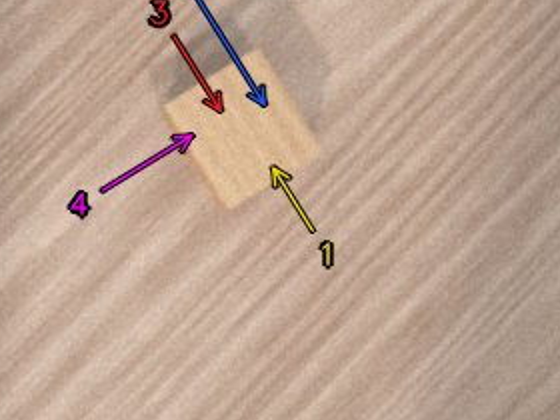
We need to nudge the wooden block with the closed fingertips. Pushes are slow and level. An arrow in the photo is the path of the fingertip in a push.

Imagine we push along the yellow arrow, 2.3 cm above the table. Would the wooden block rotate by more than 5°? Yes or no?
No
